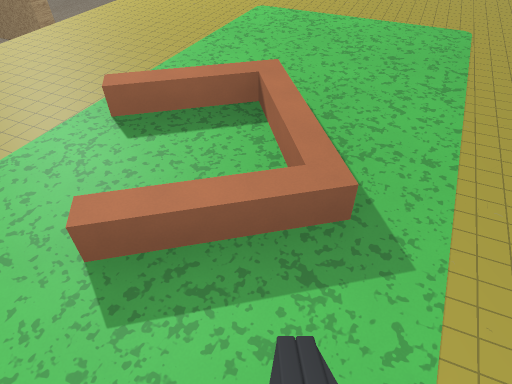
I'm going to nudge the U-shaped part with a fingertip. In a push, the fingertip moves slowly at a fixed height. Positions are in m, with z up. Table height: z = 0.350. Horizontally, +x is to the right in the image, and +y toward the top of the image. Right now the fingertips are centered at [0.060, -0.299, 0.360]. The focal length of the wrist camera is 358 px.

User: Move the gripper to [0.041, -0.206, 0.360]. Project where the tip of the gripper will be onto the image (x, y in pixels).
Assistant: [239, 153]

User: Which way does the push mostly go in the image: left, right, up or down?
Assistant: up

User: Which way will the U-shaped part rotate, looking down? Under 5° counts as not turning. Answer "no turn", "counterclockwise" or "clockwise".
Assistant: no turn

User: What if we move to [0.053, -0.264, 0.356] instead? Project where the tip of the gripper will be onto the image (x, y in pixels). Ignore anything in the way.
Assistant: [266, 259]

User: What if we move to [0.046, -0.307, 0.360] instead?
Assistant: [241, 377]
